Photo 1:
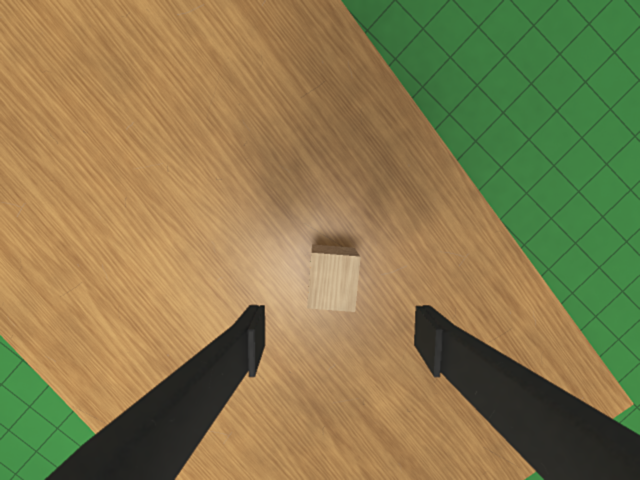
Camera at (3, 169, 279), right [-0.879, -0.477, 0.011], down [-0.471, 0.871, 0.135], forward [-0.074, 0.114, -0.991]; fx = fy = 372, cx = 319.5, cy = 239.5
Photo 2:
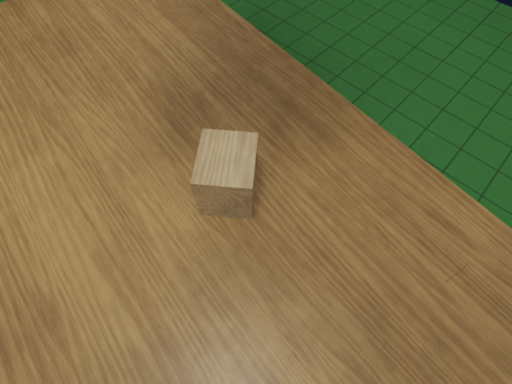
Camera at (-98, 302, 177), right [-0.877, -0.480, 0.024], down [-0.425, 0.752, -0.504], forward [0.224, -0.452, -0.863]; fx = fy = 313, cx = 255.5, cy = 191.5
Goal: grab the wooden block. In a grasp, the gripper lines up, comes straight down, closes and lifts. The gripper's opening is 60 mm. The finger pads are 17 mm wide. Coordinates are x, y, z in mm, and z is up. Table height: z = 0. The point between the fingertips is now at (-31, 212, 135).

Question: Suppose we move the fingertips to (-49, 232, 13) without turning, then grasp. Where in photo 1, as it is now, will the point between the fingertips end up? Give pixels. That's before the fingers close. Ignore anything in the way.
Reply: (337, 299)

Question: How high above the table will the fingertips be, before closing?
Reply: 13 mm

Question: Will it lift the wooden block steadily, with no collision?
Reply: Yes.

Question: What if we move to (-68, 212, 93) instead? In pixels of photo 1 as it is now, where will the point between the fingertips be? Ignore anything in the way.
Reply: (396, 328)

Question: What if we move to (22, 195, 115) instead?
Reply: (250, 221)
